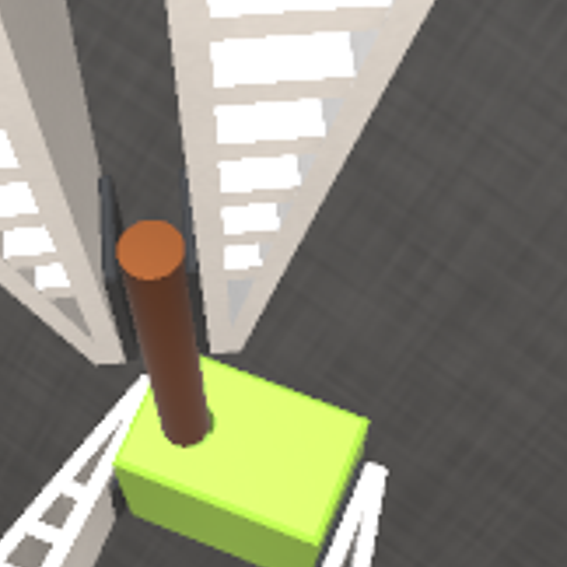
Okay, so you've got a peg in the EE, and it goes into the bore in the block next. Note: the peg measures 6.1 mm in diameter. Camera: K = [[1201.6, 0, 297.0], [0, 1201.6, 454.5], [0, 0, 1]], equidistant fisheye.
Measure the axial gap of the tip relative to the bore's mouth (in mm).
12.3

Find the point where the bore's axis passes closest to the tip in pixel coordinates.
(181, 389)

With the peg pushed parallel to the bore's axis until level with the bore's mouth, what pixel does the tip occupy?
(191, 455)

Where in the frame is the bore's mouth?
(188, 422)

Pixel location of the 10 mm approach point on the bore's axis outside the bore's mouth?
(183, 396)

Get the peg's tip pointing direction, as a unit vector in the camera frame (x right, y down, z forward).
[-0.02, 0.31, 0.95]

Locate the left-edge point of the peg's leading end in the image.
(161, 428)

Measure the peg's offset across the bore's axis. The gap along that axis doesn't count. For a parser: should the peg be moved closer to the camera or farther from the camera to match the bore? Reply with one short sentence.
It should be moved farther from the camera.

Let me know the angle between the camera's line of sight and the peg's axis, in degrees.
20

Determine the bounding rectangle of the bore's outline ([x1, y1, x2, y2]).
[161, 398, 215, 448]

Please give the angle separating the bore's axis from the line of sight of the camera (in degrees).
20

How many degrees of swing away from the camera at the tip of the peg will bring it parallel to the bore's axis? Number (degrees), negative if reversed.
0
